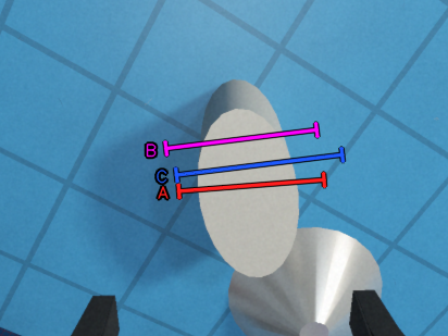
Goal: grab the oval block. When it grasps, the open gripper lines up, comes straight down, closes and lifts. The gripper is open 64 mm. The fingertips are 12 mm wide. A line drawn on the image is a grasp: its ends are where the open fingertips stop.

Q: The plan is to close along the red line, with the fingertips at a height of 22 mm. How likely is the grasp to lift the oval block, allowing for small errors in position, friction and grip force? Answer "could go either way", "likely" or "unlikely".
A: likely
